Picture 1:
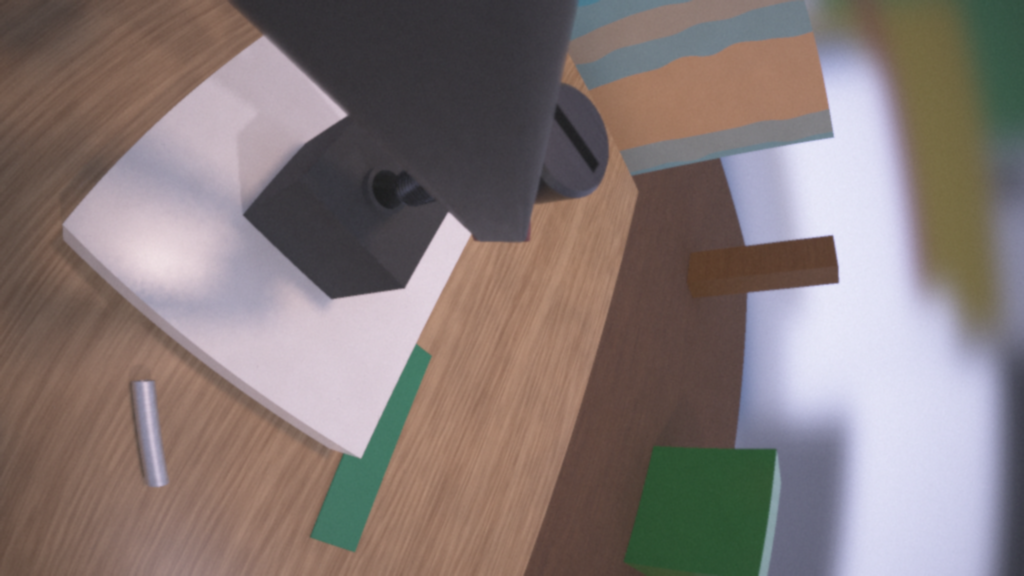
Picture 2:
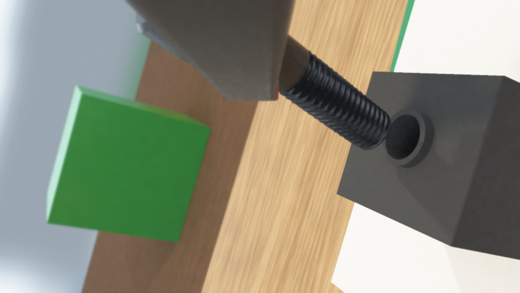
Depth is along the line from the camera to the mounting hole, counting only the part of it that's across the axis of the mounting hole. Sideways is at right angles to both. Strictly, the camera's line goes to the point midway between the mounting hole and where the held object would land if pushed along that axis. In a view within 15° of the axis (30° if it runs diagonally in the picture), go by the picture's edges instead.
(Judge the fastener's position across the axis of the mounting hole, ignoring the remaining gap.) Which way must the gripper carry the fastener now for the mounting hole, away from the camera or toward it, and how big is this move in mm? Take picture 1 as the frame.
Toward the camera, 2.3 mm.

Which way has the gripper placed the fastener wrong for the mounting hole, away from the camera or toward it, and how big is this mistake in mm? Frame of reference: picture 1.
Away from the camera, 2.3 mm.

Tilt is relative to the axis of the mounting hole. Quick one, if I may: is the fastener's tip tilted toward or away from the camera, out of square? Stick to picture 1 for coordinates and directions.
Away

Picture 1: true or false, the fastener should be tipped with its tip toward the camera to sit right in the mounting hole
true

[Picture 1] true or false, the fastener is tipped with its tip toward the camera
false

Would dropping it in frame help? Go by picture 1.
No

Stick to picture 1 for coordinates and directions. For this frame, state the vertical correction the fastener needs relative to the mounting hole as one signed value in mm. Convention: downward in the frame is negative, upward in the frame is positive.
+2.5 mm

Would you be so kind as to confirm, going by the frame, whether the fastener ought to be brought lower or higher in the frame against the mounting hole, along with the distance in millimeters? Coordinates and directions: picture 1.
Higher, 2.5 mm
